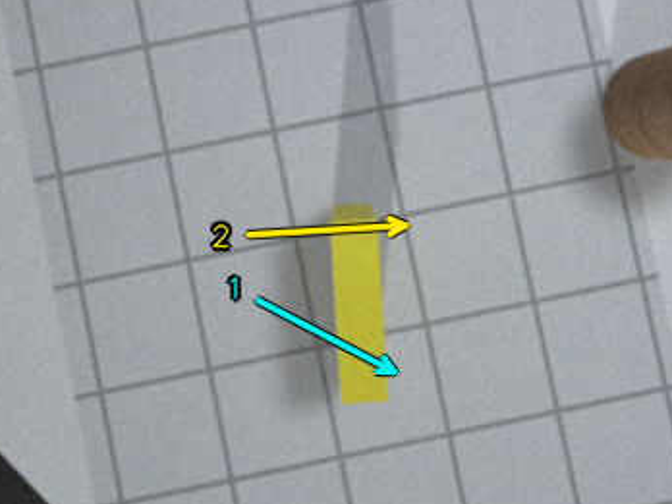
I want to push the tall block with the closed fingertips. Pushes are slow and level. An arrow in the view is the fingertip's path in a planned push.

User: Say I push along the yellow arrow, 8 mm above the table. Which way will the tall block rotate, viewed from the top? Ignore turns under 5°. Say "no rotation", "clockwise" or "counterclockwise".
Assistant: clockwise

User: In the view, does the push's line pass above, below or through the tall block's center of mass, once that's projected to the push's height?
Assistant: Above it

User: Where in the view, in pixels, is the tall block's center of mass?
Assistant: (356, 291)

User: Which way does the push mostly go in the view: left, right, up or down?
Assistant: right

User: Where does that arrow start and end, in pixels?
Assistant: From (248, 234) to (405, 225)
